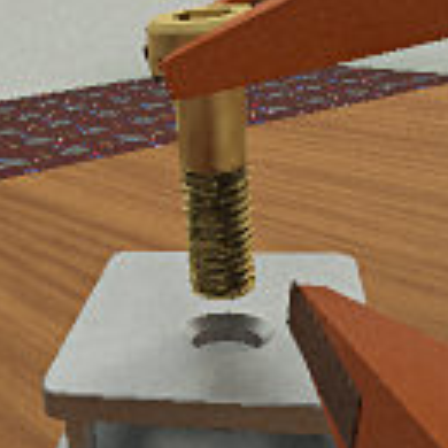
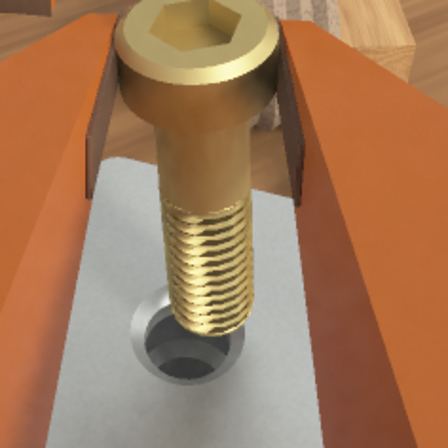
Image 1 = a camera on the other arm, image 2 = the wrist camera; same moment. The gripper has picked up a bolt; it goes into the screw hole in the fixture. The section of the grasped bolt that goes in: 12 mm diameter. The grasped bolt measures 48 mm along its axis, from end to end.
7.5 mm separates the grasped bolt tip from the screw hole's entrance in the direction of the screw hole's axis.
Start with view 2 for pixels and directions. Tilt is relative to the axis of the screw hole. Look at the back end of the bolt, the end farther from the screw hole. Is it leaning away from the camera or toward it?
Away

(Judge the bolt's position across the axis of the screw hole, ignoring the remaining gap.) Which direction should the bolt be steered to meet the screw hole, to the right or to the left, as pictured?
It should be steered to the left.

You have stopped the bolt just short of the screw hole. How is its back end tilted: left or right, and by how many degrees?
Left, 4°

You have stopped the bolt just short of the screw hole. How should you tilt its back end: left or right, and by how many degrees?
Right, 4°

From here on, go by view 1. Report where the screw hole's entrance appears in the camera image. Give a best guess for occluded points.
(226, 331)

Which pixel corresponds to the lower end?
(223, 286)

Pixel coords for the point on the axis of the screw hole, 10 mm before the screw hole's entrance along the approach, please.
(226, 280)

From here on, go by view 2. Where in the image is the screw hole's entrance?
(187, 330)

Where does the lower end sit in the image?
(212, 302)

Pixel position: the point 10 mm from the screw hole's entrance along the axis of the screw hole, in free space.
(188, 290)

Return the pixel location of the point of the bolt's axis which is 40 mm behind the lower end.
(199, 81)

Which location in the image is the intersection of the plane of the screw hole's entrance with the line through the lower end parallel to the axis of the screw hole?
(210, 332)

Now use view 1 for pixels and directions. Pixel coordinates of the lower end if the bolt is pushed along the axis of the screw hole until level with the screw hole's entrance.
(223, 323)

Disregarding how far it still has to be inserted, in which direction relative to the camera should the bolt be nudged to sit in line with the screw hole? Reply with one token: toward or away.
toward

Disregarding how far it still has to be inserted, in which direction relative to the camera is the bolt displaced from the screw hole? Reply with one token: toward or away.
away
